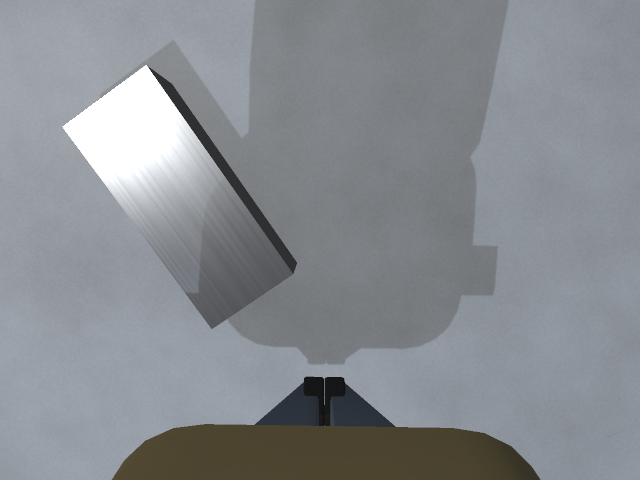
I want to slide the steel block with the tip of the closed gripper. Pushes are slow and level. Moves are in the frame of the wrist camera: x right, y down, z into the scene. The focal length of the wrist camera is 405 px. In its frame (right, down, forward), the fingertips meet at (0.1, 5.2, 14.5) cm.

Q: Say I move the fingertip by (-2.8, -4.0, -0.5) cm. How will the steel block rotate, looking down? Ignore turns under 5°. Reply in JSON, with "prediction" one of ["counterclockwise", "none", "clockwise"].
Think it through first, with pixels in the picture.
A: The push goes from (324, 386) to (242, 274).
In the picture, it goes mostly up.
The center of mass is at (191, 201).
The push's line passes through the center of mass.
Pushing up, through the center of mass, slides it with almost no turn.
Answer: {"prediction": "none"}
